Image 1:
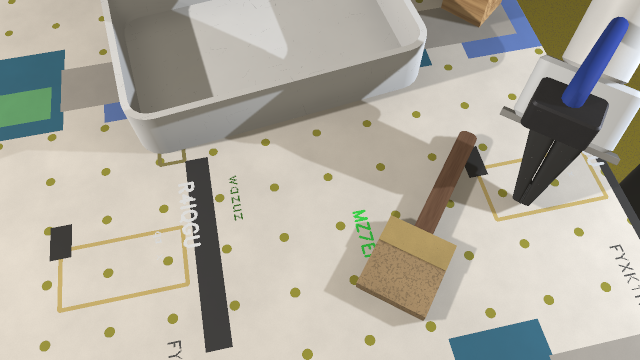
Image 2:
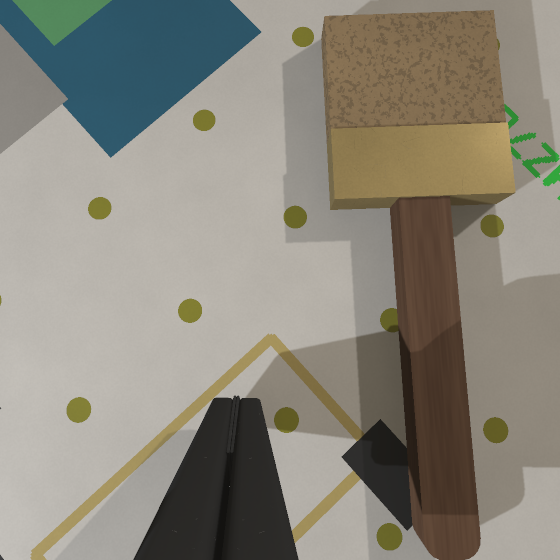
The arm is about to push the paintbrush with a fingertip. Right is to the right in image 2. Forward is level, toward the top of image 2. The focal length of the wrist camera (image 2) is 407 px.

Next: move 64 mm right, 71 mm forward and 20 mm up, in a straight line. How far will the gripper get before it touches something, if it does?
All the way

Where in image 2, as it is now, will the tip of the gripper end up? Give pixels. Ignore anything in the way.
(439, 190)

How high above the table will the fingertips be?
28 mm
